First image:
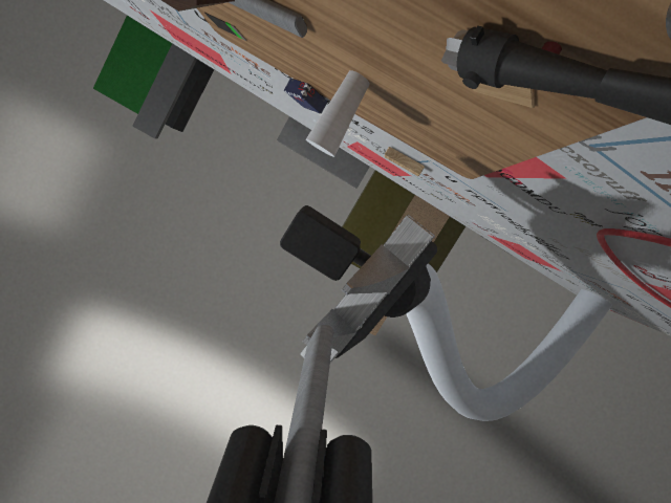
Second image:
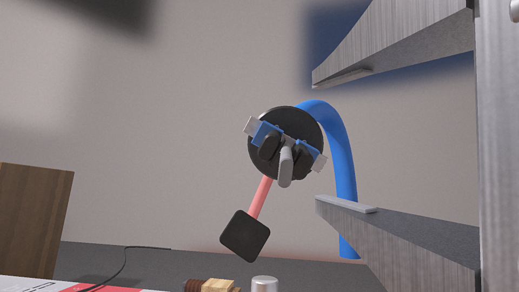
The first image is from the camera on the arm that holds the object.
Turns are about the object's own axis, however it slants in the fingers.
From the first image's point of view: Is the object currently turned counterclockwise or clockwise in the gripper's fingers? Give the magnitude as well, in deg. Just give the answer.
22° clockwise
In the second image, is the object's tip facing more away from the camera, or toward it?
toward
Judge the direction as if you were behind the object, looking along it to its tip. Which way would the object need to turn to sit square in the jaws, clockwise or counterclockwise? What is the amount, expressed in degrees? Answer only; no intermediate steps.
22° counterclockwise
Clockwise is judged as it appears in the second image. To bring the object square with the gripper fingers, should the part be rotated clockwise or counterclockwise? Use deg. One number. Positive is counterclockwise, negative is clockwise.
-22
